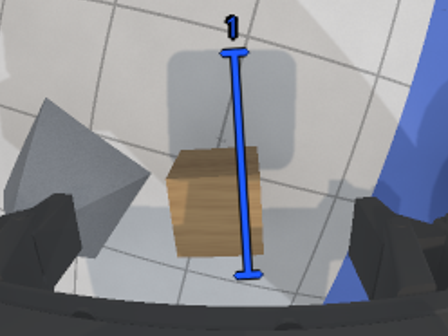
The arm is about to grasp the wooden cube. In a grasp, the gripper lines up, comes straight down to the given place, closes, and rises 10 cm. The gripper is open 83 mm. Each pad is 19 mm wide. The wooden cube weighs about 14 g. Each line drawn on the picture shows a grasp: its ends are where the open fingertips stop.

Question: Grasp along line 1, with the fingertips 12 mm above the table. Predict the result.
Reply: It's held firmly, and lifts cleanly.
